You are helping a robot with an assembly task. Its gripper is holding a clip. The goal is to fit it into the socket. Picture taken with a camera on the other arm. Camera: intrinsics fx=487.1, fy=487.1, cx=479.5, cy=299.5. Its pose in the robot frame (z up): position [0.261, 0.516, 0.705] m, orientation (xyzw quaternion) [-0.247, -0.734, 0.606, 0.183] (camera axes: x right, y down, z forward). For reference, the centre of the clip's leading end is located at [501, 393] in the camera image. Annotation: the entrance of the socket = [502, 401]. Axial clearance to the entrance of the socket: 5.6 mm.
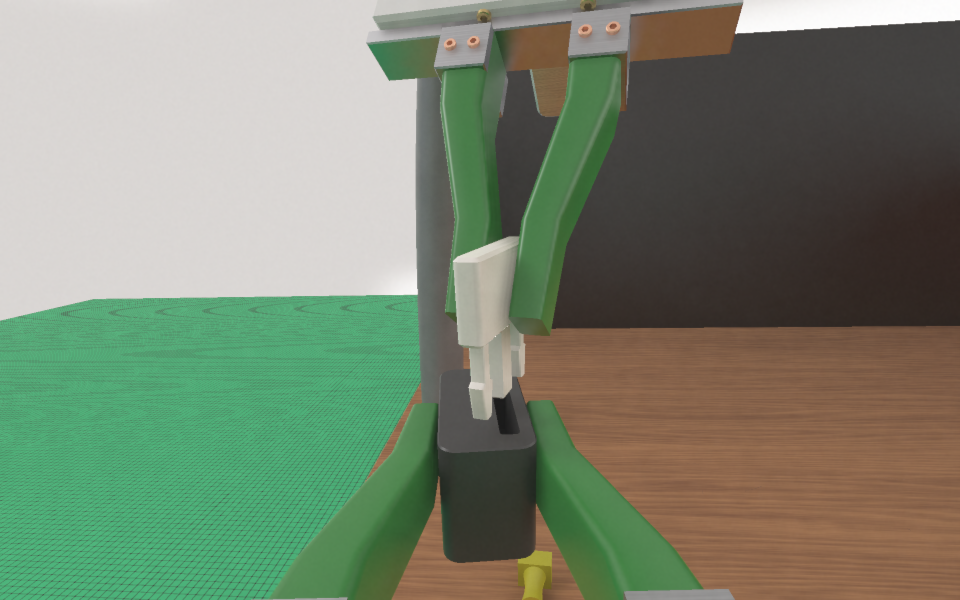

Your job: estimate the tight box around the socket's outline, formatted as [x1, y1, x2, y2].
[488, 375, 520, 434]
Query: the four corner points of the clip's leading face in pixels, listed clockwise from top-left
[512, 371], [525, 372], [487, 420], [472, 418]
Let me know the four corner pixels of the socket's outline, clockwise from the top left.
[488, 375], [504, 375], [520, 433], [500, 434]
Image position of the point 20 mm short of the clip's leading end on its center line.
[498, 328]
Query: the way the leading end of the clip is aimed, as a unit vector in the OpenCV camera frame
[0.05, 0.97, 0.25]
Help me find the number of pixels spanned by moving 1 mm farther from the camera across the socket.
1.5
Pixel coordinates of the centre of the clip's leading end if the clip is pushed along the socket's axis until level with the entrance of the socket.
[501, 410]
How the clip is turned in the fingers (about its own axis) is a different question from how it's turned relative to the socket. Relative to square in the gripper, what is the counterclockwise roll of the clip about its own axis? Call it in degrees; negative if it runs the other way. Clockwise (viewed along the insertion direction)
-5
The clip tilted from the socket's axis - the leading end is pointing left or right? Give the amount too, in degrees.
2° right
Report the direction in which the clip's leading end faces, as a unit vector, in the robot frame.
[-0.04, -0.03, -1.00]
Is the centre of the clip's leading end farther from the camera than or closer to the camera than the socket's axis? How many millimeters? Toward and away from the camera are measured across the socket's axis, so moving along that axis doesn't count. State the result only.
6 mm closer
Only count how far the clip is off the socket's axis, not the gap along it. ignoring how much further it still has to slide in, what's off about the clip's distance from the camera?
it's too close
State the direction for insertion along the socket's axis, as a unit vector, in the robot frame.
[-0.04, -0.07, -1.00]
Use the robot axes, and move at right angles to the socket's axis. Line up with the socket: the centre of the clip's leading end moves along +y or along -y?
-y
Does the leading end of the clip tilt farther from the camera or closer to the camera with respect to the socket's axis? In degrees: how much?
2° closer
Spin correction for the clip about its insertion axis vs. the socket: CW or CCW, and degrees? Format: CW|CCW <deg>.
CCW 26
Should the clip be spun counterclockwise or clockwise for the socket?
Counterclockwise
